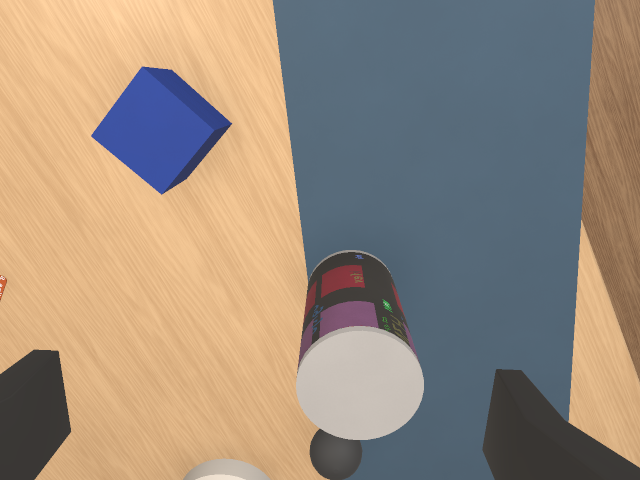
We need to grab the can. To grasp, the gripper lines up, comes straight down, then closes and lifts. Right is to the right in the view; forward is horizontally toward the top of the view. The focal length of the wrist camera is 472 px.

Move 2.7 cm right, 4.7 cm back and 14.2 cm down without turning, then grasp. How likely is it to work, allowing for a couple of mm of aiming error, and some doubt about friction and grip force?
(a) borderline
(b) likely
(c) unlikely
c
